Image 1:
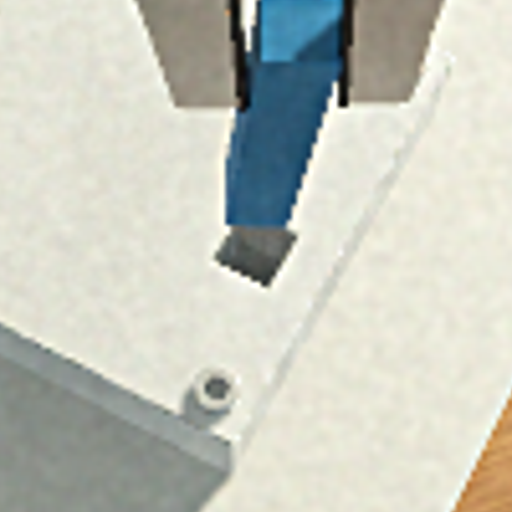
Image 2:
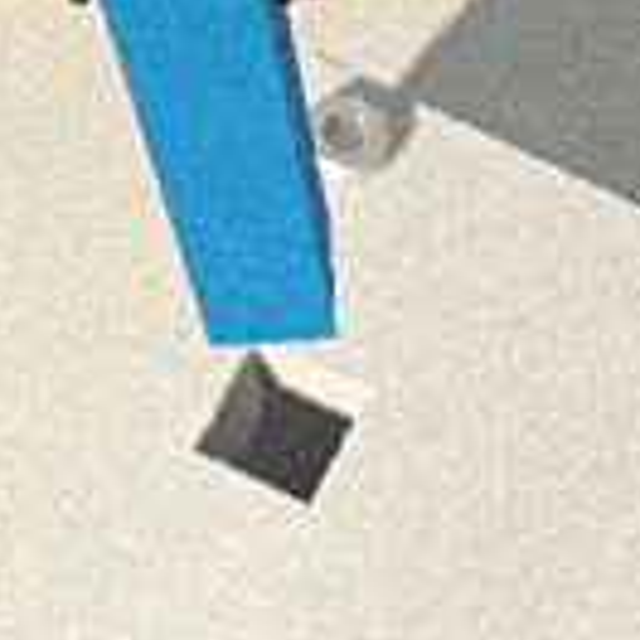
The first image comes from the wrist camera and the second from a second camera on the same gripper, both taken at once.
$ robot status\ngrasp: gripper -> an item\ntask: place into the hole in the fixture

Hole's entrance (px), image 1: x=254, y=247
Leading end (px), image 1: x=256, y=197
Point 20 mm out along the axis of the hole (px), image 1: x=257, y=191
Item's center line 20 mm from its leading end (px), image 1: x=272, y=134
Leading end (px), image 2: x=271, y=286
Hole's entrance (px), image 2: x=281, y=421
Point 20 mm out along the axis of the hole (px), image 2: x=268, y=303
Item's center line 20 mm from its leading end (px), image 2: x=229, y=126
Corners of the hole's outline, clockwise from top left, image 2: x=253, y=341, x=367, y=395, x=310, y=503, x=195, y=448
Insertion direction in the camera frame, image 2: [-0.04, 0.20, 0.98]
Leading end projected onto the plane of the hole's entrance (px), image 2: x=284, y=408
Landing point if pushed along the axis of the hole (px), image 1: x=252, y=254

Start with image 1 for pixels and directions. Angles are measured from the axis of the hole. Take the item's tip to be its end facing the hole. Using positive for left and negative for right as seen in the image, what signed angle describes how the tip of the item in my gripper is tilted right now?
4°

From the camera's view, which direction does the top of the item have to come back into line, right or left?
Left

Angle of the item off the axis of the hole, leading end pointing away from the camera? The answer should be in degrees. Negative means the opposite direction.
2

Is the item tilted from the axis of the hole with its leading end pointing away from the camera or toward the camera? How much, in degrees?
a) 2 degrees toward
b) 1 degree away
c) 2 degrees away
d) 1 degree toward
c

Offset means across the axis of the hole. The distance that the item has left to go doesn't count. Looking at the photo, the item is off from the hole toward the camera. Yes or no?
Yes

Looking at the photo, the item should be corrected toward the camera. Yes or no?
No

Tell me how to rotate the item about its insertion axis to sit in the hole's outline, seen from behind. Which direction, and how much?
Clockwise, 29 degrees

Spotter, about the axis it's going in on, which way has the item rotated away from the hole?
Counterclockwise
